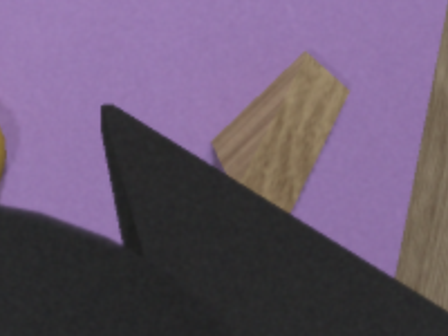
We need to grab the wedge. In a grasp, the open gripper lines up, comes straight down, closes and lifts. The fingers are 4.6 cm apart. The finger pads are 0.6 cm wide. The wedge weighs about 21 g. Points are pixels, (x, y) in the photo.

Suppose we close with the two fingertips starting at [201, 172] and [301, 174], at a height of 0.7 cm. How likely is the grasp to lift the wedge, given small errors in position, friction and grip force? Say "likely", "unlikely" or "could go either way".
unlikely
